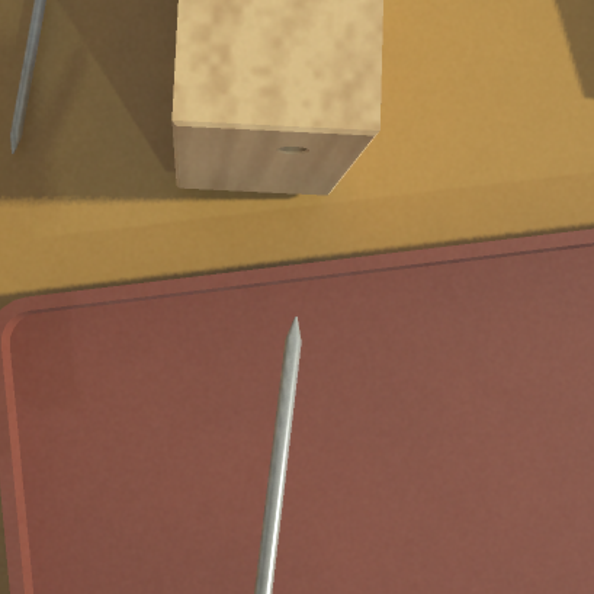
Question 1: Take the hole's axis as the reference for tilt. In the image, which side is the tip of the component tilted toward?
Right
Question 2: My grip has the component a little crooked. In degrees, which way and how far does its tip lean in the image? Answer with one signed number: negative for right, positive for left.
-5°
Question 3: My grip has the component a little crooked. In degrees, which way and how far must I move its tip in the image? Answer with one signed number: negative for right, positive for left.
5°
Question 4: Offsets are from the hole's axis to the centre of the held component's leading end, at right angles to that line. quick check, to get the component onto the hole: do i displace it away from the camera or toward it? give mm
away from the camera, 10.3 mm
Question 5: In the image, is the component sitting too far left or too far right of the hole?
Right
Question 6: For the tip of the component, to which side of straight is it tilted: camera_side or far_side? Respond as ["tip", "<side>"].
["tip", "far_side"]
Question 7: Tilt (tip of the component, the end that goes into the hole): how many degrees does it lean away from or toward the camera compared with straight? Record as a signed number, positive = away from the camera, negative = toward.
11°
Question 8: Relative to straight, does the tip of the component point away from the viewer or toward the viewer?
away
